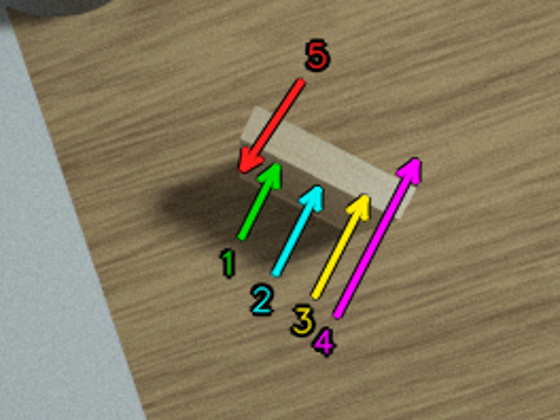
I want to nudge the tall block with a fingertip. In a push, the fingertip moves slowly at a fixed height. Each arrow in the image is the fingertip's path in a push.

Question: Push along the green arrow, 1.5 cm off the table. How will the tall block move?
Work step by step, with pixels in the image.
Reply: The push goes from (241, 237) to (276, 167).
In the image, it goes mostly up.
The center of mass is at (313, 182). Projected to the push's height, it's at (305, 192).
The push's line passes left of the center of mass.
Pushing up, left of the center of mass, turns it clockwise.
Answer: It slides, and turns clockwise by about 20° (seen from above).
